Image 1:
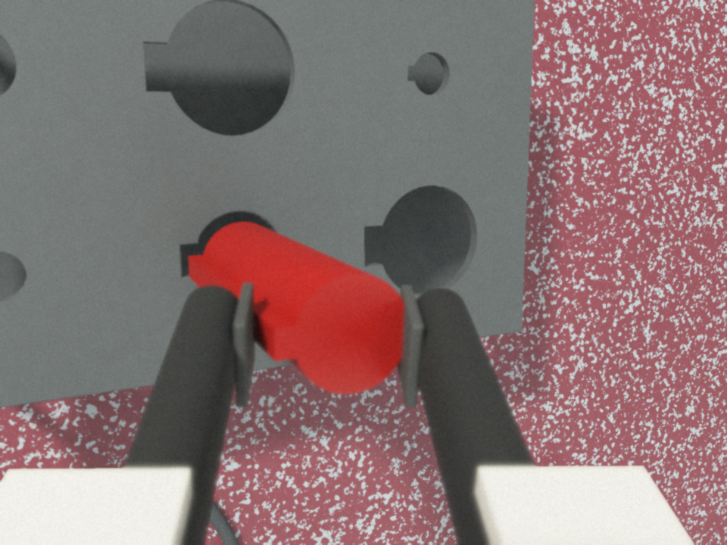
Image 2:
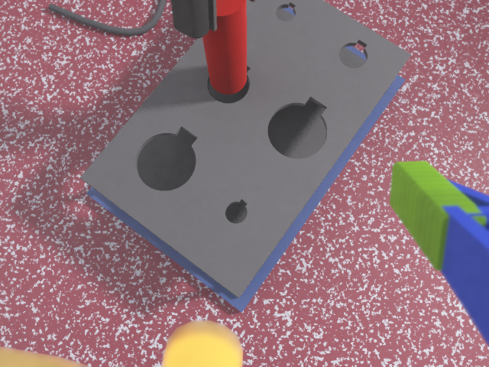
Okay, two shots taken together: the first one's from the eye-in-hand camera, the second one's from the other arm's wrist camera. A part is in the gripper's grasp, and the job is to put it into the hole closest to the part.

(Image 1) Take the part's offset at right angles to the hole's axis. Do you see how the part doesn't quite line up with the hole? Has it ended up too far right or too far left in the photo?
It's ended up too far left.
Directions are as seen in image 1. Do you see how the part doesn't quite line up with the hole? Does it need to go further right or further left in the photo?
It needs to go further right.
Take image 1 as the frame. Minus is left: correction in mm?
1 mm
